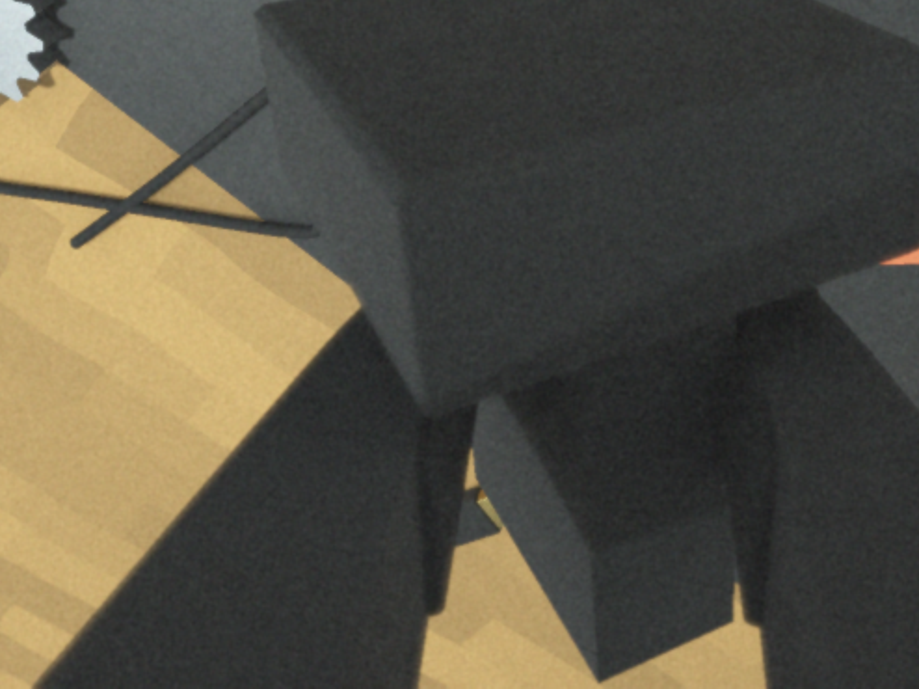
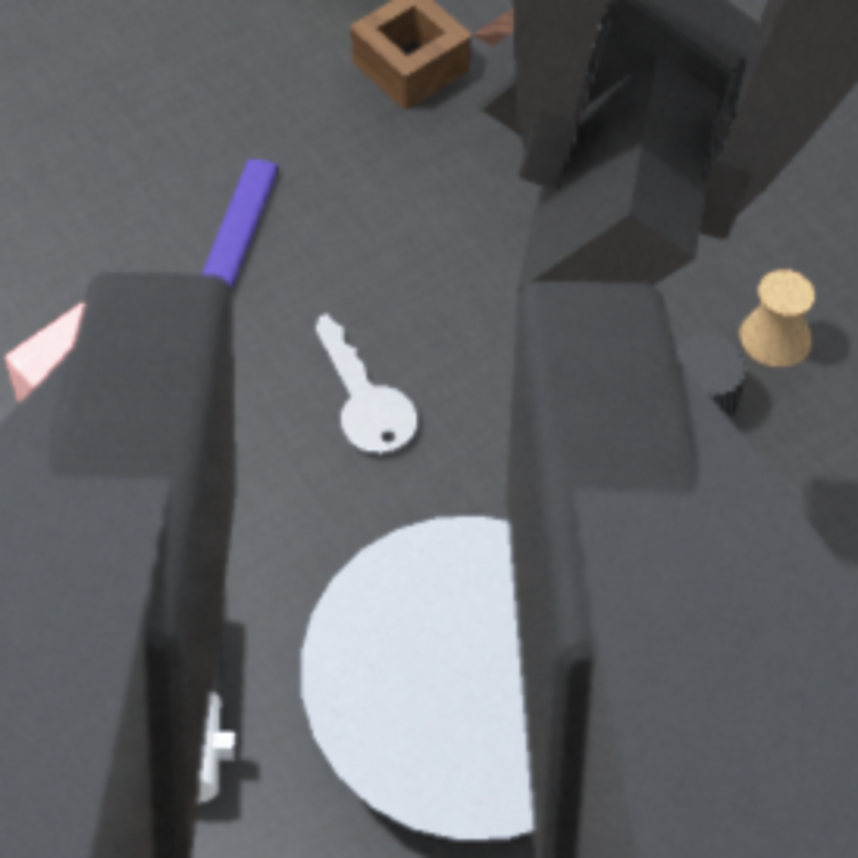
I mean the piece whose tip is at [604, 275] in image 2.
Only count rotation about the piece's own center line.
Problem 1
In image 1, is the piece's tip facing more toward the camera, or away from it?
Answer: Away

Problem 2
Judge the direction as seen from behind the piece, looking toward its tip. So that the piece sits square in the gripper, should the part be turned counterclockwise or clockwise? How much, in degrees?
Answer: Clockwise, 27.8°

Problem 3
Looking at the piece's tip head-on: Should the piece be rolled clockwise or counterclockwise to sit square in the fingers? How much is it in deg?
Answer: Counterclockwise, 27.8°
